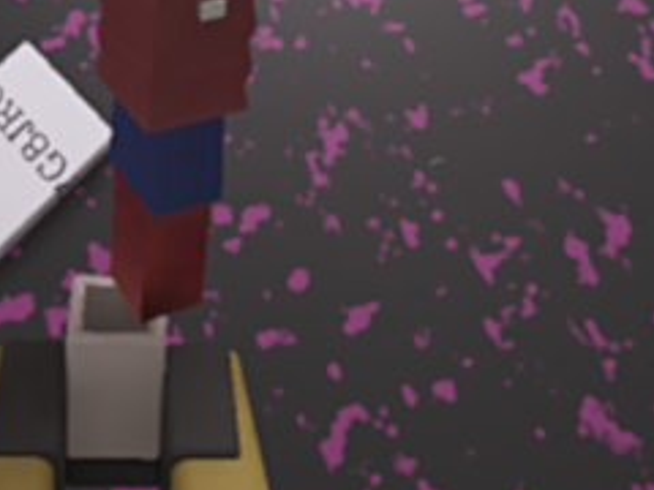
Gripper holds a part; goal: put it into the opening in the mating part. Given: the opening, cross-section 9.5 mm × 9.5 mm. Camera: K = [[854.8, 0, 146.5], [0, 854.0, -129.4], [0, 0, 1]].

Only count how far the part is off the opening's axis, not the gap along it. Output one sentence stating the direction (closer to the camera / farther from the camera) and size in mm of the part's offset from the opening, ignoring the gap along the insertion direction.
The part is 6.3 mm closer to the camera.
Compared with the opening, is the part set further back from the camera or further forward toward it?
Further forward
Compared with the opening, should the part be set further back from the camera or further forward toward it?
Further back
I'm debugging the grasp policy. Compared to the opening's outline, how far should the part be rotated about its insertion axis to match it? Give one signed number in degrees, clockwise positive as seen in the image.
26.5°
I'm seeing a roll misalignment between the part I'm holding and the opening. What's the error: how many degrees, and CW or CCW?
26.5° CCW
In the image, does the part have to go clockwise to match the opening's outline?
Yes.
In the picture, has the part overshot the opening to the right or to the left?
It has overshot to the right.
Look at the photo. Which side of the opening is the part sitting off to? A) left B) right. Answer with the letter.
B
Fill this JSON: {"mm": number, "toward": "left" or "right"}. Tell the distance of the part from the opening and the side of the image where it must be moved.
{"mm": 4.9, "toward": "left"}
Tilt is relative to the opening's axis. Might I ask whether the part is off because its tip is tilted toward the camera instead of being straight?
No
